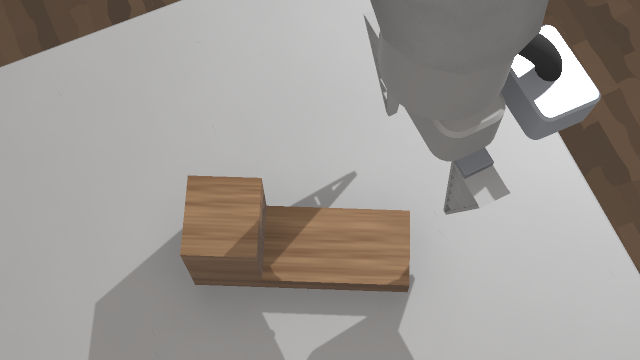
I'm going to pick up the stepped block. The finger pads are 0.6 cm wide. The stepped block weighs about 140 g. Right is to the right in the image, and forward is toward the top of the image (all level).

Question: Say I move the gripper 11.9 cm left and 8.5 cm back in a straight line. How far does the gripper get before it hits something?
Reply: About 9.4 cm
